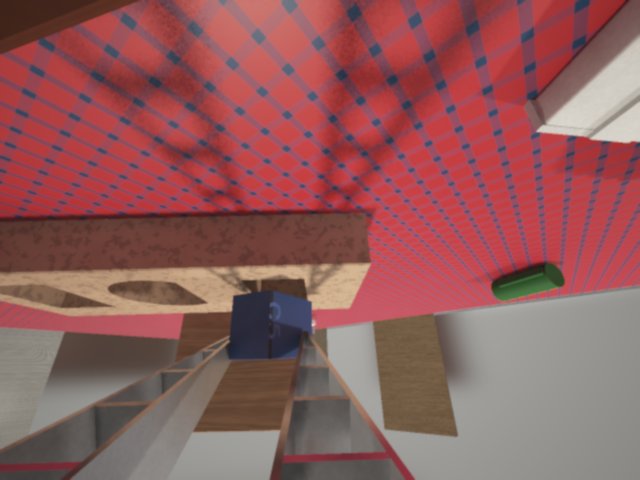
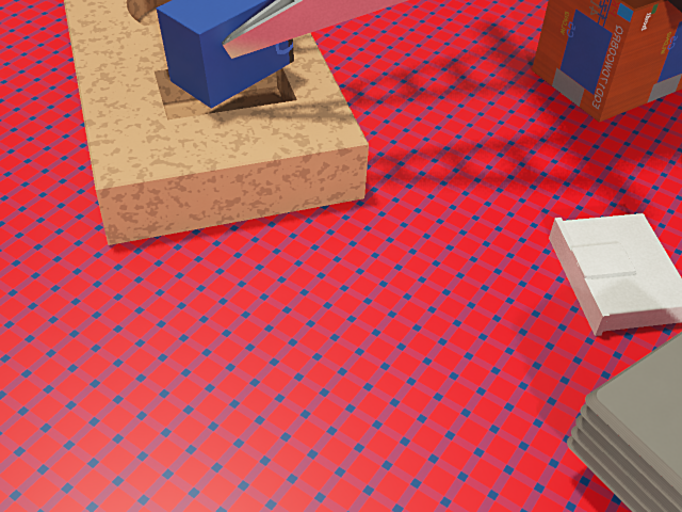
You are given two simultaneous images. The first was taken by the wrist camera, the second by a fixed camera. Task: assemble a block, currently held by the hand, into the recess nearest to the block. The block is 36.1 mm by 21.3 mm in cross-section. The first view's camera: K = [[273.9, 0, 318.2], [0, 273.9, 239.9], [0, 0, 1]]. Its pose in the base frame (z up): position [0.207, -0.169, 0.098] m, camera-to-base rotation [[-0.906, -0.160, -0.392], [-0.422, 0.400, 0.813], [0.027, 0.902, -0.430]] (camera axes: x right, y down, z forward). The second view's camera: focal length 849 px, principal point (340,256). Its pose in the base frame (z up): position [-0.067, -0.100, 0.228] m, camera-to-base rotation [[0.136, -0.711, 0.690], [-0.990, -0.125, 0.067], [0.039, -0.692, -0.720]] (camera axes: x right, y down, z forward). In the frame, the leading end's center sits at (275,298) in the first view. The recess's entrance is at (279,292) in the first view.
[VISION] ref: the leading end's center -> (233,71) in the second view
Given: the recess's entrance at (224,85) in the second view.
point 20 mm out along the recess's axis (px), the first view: (277,332)
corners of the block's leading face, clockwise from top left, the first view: (233,295), (270,289), (311,301), (279,305)
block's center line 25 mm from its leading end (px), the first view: (273,352)
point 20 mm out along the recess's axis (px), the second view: (220,33)
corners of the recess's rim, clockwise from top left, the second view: (153,71), (276,54), (297,100), (167,120)
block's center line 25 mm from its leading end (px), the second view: (224,4)
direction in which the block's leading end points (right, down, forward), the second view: [0.02, 0.68, 0.73]
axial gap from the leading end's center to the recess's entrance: 4.1 mm
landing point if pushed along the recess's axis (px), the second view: (233,82)
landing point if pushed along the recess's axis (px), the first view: (275,290)

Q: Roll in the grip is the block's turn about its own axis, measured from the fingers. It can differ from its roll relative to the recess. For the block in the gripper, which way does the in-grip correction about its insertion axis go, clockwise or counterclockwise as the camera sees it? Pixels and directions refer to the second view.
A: clockwise

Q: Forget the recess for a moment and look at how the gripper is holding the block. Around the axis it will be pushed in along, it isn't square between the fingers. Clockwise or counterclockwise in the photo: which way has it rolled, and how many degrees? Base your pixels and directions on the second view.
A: counterclockwise, 28 degrees

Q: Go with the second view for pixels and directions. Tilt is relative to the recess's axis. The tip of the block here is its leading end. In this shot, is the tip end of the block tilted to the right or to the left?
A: It's tilted to the right.

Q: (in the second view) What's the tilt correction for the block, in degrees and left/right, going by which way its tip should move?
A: 3° left

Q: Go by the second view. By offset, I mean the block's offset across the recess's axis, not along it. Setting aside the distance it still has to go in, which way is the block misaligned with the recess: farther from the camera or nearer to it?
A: Farther

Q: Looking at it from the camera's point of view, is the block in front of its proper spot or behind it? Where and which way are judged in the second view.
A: behind

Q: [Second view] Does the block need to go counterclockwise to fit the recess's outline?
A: No

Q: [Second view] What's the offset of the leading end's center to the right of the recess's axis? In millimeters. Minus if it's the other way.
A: 3.2

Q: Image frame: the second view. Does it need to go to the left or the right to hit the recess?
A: left

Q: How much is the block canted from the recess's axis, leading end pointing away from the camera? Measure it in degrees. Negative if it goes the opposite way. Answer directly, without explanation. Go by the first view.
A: -3

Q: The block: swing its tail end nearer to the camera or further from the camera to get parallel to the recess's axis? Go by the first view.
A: nearer

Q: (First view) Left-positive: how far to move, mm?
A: -1.7 mm

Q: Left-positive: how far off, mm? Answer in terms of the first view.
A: 1.7 mm
